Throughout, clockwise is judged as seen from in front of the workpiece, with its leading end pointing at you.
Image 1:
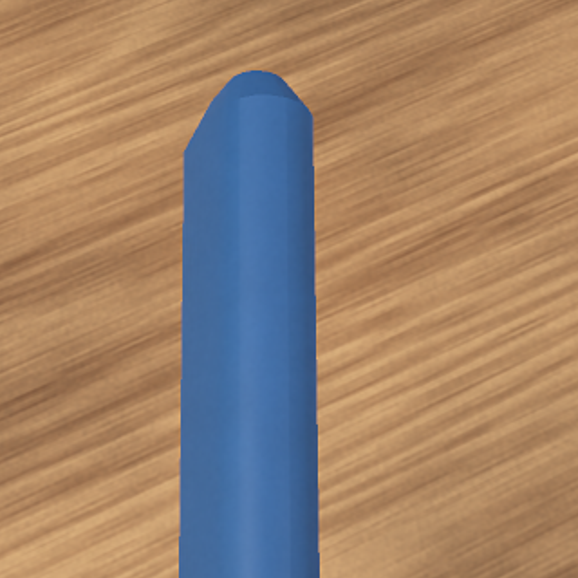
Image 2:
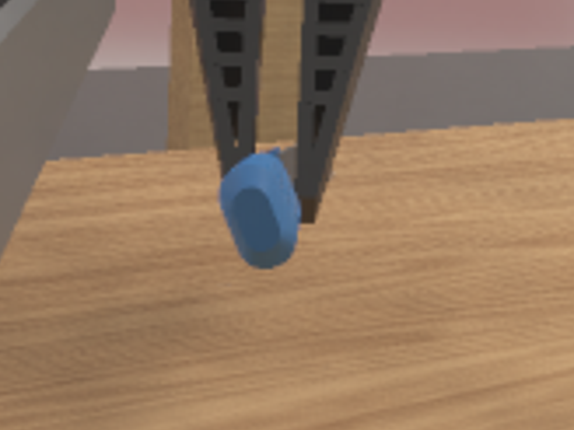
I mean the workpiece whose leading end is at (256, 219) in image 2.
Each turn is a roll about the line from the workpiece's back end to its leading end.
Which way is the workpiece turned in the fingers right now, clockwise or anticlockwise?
anticlockwise
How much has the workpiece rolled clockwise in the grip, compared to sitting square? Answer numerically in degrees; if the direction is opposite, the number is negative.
-24
